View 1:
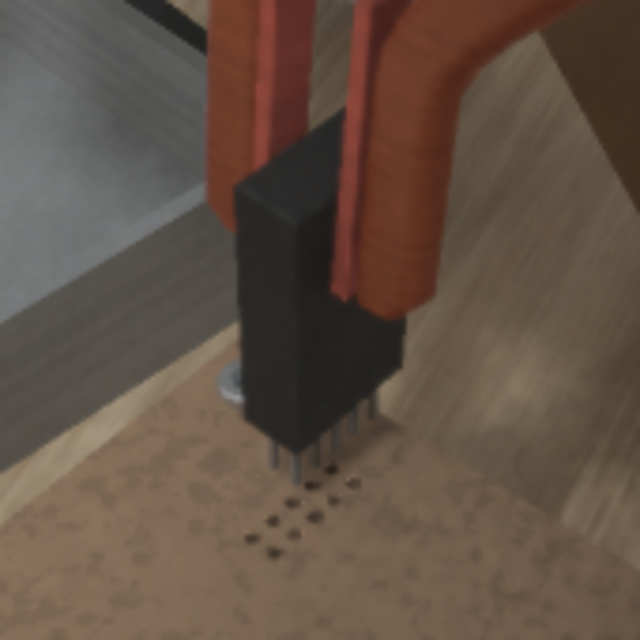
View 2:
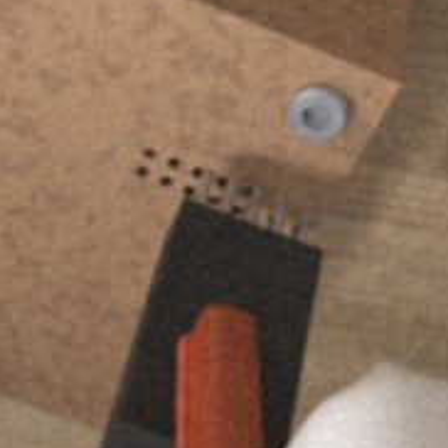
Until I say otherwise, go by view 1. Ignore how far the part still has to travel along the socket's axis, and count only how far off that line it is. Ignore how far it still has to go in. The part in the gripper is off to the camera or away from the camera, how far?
Away from the camera, 5.8 mm.

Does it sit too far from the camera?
Yes.

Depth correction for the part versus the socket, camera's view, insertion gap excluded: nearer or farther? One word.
nearer

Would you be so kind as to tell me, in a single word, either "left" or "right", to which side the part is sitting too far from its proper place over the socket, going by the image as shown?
right

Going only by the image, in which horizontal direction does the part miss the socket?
Rightward

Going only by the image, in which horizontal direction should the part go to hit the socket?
Leftward

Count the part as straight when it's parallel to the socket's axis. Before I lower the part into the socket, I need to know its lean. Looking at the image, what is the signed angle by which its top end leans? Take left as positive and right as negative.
-4.0°

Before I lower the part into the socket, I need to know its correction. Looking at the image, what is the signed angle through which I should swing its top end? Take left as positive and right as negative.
4.0°

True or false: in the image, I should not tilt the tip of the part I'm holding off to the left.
True

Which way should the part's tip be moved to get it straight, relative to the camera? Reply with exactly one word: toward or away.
toward
